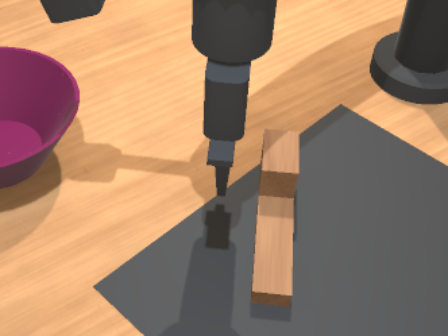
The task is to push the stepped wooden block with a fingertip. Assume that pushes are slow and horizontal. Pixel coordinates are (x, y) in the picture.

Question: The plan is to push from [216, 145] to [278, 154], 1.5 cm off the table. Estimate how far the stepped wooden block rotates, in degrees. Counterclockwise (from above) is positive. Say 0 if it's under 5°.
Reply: -13
